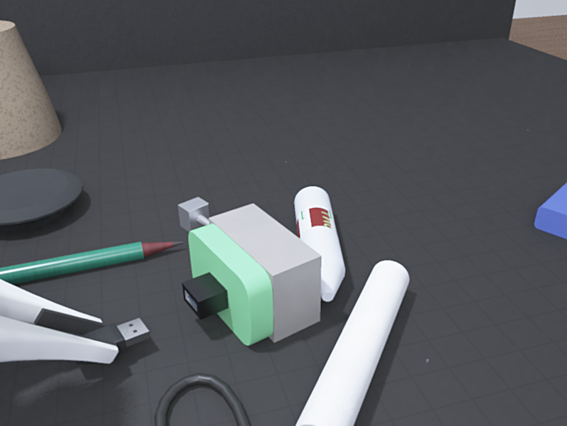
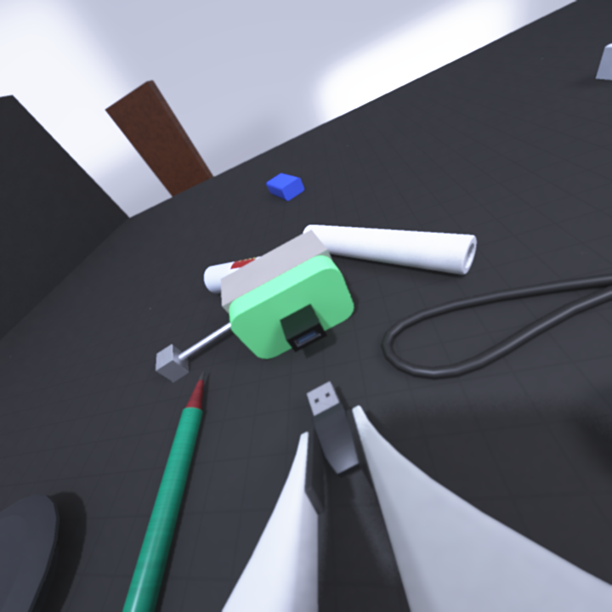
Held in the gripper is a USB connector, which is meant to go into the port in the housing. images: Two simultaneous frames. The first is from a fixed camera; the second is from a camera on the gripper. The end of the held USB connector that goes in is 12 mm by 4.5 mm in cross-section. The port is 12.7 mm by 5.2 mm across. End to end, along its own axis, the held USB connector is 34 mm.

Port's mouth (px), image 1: (191, 301)
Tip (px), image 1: (144, 327)
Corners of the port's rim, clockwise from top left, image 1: (184, 290), (196, 303), (197, 312), (185, 298)
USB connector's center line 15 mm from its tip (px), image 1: (114, 339)
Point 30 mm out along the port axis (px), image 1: (132, 324)
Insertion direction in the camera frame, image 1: [0.83, -0.29, 0.48]
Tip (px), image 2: (319, 389)
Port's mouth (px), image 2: (307, 338)
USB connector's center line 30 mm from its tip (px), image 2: (346, 457)
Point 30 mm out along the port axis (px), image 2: (327, 389)
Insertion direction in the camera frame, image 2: [-0.28, -0.60, 0.75]
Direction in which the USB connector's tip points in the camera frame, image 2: [-0.27, -0.57, 0.78]
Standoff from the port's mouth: 23 mm
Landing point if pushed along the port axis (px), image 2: (305, 351)
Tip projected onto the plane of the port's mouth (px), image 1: (188, 309)
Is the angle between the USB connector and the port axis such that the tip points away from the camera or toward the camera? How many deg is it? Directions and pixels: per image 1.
Away, 2.1°
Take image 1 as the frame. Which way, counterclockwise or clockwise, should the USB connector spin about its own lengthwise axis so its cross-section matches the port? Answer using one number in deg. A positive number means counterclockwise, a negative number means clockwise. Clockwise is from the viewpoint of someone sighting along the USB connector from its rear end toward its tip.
-1.0
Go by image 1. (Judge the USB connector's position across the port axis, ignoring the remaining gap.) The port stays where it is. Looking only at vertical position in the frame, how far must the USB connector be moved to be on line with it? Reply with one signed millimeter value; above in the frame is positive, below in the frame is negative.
+4 mm
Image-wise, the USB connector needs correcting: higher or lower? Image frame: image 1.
Higher
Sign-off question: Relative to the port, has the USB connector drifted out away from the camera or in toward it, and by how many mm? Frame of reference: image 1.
Out away from the camera, 9 mm
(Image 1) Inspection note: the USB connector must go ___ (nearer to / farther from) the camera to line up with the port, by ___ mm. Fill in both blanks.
Nearer to, 9 mm
